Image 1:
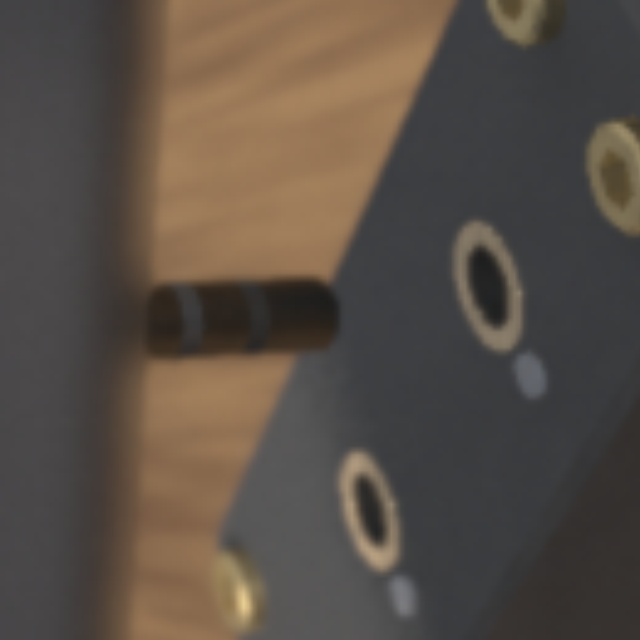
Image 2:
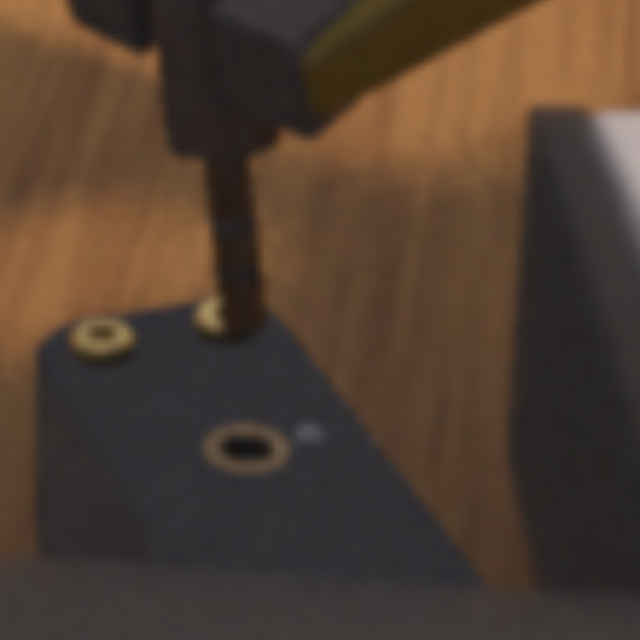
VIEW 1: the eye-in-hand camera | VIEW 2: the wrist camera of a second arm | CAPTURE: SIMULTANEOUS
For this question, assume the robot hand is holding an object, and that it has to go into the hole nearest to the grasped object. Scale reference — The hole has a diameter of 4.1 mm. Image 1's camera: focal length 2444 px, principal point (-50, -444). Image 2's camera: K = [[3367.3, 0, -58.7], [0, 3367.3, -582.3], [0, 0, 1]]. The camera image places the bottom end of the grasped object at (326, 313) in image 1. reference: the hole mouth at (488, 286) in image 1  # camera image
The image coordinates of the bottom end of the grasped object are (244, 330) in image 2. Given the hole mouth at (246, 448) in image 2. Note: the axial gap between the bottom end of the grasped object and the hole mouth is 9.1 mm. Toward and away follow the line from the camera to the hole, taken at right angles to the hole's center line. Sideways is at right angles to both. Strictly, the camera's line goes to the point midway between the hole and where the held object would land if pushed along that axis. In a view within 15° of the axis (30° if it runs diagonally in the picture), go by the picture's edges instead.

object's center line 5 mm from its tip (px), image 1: (235, 317)
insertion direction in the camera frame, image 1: [0.94, -0.09, 0.32]
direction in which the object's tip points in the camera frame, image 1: [0.92, 0.08, 0.39]
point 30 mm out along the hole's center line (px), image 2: (250, 68)
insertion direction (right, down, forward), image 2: [0.02, 0.97, 0.25]
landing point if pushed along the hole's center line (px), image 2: (243, 442)
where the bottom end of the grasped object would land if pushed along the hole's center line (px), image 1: (493, 278)
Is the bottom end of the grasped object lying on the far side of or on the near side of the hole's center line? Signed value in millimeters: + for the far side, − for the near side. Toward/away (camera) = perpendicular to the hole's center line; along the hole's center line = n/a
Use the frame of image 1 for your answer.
-1
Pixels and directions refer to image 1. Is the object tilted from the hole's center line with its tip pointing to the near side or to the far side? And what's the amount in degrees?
far side, 8°
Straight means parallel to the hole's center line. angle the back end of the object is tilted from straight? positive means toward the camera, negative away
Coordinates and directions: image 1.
+8°
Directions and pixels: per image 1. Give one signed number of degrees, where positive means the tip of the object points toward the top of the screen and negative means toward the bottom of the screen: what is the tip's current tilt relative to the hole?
-7
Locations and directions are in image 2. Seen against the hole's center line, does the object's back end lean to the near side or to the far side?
far side
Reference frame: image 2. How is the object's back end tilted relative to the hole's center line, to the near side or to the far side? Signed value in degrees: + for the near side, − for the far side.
-9
